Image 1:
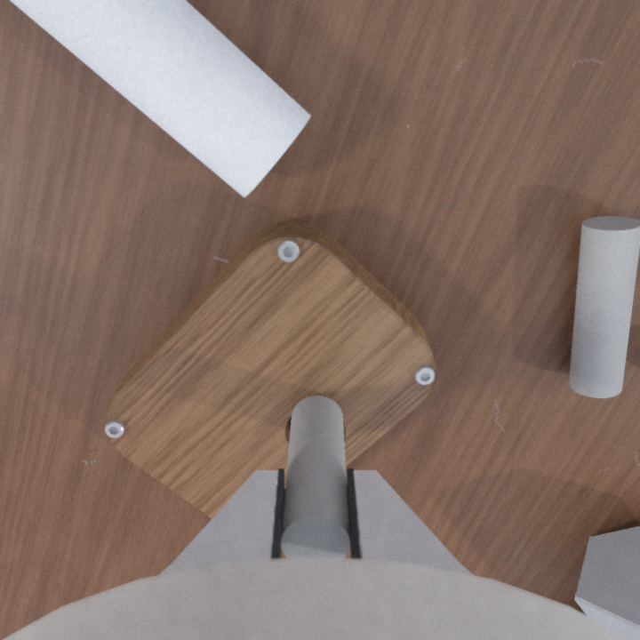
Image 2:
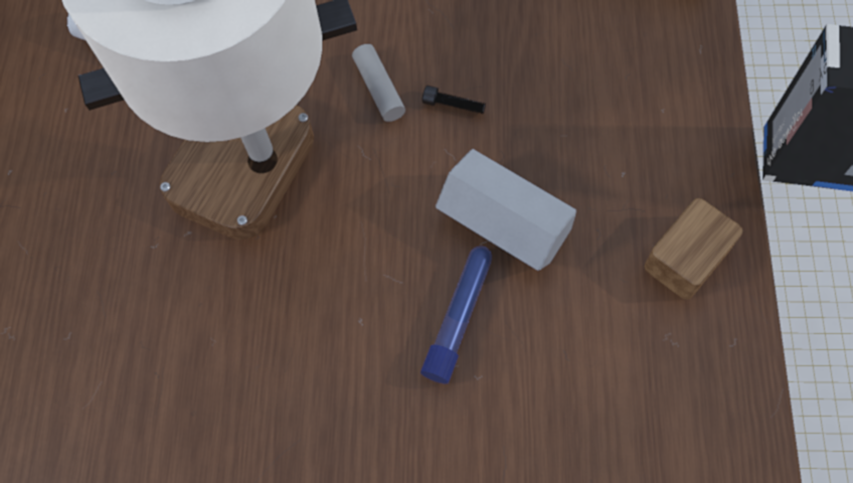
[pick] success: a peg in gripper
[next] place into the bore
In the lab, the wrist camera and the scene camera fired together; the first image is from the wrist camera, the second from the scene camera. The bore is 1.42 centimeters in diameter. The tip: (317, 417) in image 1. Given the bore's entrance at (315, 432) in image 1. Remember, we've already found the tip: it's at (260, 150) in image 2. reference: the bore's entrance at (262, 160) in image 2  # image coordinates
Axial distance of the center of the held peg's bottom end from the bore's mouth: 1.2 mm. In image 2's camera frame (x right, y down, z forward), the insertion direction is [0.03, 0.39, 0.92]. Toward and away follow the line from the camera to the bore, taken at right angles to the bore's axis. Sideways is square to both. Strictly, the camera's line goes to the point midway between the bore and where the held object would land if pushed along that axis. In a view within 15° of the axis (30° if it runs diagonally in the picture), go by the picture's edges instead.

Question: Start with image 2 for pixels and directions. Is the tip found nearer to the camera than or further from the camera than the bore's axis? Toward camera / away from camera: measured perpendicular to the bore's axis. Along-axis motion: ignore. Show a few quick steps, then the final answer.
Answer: Image 2: tip at (260, 150), bore at (262, 160)
Image 1: tip at (317, 417), bore at (315, 432)
Let g be the gap along the axis, d the offset away from image 2's camera, and s the offset to the right in image 2
s ≈ 0.8 mm
In image 2 it looks 4.6 mm out along the axis: 0.5 g + 0.86 d = 4.6
In image 1 it looks -3.3 mm out along the axis: 0.55 g - 0.83 d - 0.07 s = -3.3
Solving: g = 1.2 mm, d = 4.7 mm
=> Further

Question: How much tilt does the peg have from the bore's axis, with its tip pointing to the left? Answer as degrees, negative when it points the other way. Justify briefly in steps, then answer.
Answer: Tip at (260, 150)
10 mm back along its center line: (255, 139)
If it were straight, that would be at (256, 139)
The difference has a component of 0.2 px to the left
At about 2.19 px/mm, that's 0.2 / 2.19 = 0.1 mm
Its tail end leans asin(0.1 / 10) = 1° that way, so its tip points to the right
=> -1
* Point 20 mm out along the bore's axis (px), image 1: (315, 487)
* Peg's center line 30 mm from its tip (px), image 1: (316, 505)
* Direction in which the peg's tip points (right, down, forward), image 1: [0.01, -0.41, 0.91]
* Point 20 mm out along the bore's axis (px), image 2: (254, 139)
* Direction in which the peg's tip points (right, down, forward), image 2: [0.04, 0.39, 0.92]
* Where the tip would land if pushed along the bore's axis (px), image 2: (260, 151)
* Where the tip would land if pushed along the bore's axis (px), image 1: (317, 415)
